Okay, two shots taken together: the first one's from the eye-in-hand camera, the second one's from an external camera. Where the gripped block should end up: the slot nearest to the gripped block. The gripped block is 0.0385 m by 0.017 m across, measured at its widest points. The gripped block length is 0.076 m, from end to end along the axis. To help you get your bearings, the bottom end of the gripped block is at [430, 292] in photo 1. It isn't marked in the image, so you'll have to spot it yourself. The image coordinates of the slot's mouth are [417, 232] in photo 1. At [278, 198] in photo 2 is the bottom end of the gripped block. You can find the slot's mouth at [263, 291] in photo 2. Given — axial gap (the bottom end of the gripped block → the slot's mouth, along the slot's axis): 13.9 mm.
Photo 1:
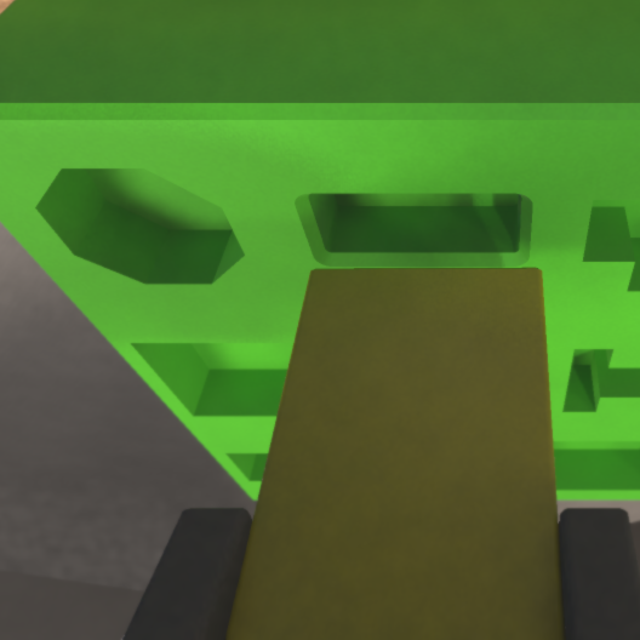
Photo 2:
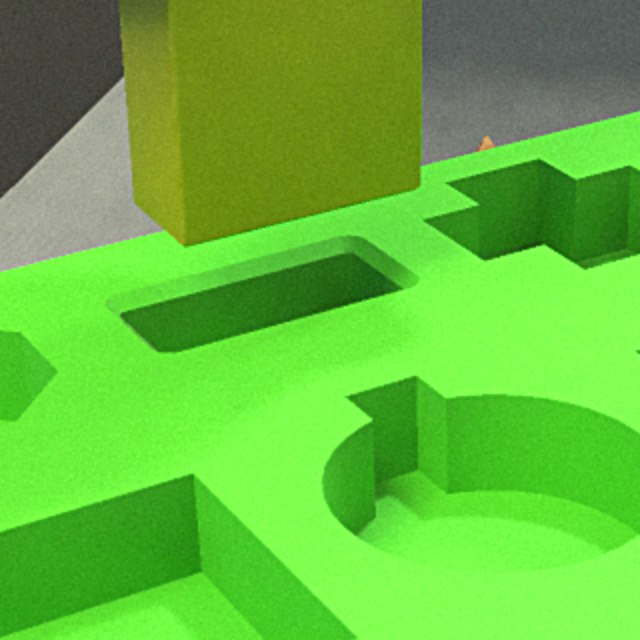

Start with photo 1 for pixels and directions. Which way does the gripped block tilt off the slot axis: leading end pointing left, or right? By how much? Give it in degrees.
Left, 0.5°

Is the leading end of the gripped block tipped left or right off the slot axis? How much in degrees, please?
Left, 0.5°

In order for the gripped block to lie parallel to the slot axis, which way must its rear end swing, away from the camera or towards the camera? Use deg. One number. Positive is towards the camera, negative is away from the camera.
1.8

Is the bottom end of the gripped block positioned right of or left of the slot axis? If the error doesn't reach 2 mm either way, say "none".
Right
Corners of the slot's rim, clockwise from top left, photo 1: [304, 201], [522, 201], [519, 260], [324, 260]
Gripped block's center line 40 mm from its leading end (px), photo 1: [410, 549]
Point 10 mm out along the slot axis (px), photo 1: [413, 275]
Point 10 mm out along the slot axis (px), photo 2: [259, 228]
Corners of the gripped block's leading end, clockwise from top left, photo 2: [139, 206], [363, 152], [416, 189], [185, 247]
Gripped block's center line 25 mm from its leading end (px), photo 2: [272, 31]
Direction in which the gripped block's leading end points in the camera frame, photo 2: [0.02, 0.85, 0.53]
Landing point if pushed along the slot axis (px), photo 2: [283, 285]
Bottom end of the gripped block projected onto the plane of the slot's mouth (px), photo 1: [435, 232]

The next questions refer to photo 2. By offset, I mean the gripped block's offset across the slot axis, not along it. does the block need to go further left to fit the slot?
yes
